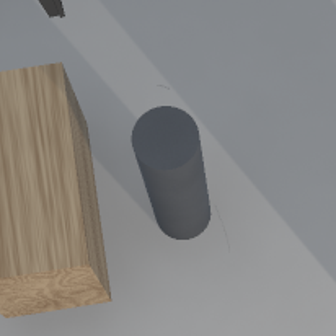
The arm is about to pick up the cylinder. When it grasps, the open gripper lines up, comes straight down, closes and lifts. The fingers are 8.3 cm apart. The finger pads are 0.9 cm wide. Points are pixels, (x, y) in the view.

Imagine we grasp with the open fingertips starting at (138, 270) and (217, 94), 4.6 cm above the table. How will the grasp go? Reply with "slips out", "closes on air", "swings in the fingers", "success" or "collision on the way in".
success
